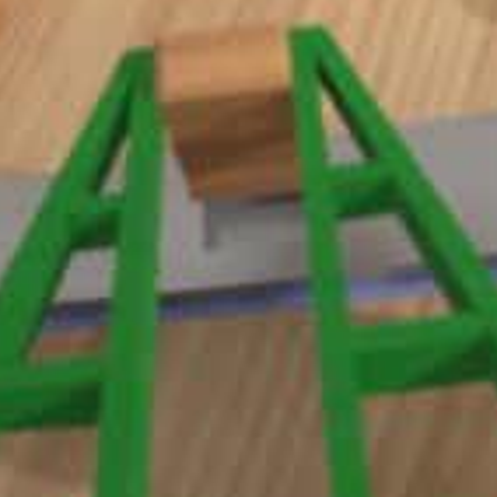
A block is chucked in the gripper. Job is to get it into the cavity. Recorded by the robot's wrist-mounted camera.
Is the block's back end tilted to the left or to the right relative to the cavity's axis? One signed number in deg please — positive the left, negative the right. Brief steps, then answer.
Leading end at (249,169)
20 mm back along its center line: (230,95)
If it were straight, that would be at (202,99)
The difference has a component of 27.2 px to the right
At about 8.18 px/mm, that's 27.2 / 8.18 = 3.3 mm
Its back end leans asin(3.3 / 20) = 9° that way, so its leading end points to the left
Answer: -9
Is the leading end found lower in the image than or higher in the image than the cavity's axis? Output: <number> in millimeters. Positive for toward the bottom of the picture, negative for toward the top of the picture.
1.5
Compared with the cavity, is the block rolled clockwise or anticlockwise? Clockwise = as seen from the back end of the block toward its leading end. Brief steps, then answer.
Across its leading end, its midline runs from (199,175) to (299,163)
Matched to the cavity, that would run from (199,172) to (299,166)
So it's rolled about 4° anticlockwise
Answer: Anticlockwise
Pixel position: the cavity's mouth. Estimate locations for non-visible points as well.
(255,216)
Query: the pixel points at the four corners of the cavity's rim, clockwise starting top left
(203,194), (306,180), (308,239), (203,251)
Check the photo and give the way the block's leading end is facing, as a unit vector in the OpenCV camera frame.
[0.13, 0.55, 0.82]
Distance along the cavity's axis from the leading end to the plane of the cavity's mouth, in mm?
18.6 mm
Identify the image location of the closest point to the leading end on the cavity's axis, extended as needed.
(217,163)
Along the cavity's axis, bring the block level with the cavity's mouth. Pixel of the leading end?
(284,222)
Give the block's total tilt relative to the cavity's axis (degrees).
10°
